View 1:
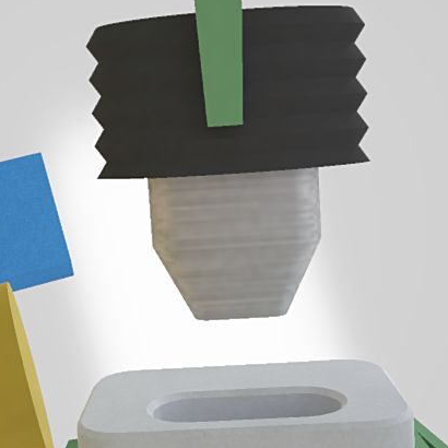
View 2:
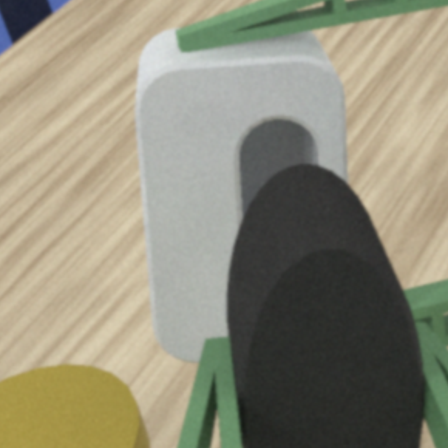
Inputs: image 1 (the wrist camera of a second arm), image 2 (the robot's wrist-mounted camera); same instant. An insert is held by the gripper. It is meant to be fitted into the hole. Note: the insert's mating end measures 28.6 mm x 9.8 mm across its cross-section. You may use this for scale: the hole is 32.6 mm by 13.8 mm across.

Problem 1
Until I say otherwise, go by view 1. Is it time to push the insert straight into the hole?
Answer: Yes. It's lined up and straight, so push it straight in.
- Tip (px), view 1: [240, 315]
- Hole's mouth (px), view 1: [245, 403]
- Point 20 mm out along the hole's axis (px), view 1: [239, 290]
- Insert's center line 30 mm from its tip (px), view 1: [230, 139]
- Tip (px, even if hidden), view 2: [291, 245]
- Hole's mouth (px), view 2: [281, 209]
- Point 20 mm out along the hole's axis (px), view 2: [293, 256]
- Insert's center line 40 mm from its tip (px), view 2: [323, 370]
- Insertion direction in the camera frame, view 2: [-0.04, -0.25, 0.97]
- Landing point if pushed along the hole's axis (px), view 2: [281, 209]
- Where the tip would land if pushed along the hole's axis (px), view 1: [245, 403]
